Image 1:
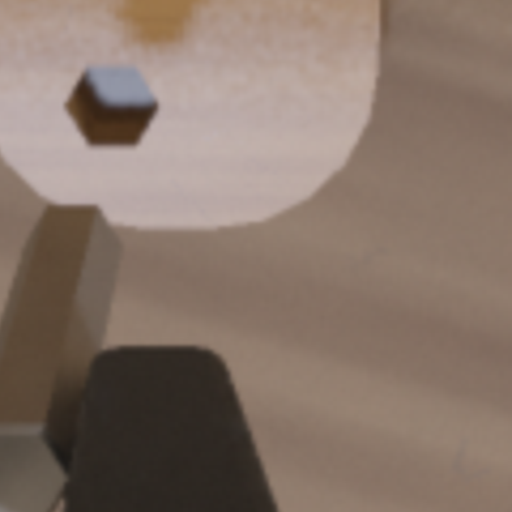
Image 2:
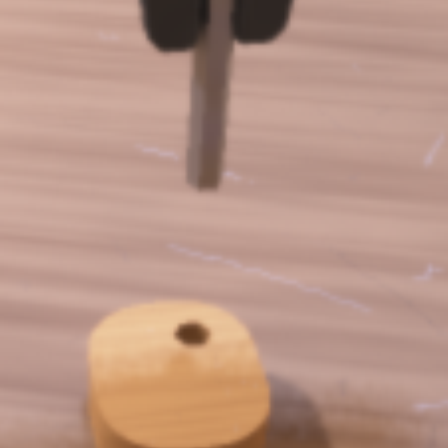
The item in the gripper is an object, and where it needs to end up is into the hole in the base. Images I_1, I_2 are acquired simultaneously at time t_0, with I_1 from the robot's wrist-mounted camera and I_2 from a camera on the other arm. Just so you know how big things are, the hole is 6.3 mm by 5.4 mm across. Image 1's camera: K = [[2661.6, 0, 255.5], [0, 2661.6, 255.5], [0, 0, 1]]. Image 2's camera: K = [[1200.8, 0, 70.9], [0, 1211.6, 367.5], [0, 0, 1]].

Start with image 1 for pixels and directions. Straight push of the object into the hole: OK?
Yes. It's lined up and straight, so guide it straight in.
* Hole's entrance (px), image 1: (112, 106)
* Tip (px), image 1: (74, 243)
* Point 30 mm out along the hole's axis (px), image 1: (72, 249)
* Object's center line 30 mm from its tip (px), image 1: (18, 459)
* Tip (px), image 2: (203, 182)
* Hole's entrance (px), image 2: (192, 334)
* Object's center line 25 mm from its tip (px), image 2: (215, 18)
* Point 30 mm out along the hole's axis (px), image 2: (204, 176)
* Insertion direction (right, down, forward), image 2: [0.01, 0.72, 0.70]
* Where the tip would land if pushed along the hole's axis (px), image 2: (192, 334)
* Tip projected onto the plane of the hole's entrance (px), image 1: (112, 106)
